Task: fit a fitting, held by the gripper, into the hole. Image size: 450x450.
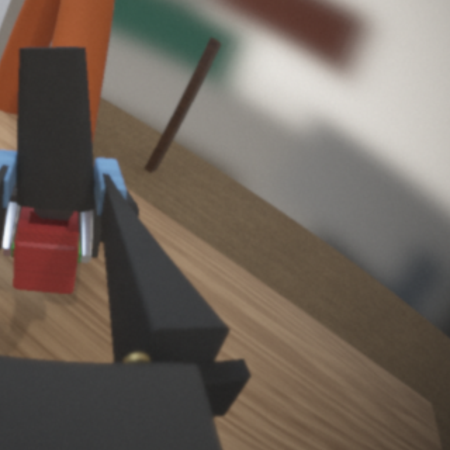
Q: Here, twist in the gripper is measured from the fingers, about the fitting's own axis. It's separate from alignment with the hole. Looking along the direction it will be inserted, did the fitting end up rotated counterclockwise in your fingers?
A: No

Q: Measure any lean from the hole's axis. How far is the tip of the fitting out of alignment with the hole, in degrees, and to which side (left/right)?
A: 6 degrees, right

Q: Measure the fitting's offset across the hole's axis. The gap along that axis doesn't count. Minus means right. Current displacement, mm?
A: -3.1 mm

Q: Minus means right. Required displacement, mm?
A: 3.1 mm

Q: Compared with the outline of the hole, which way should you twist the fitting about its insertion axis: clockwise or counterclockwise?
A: Twist it counterclockwise.
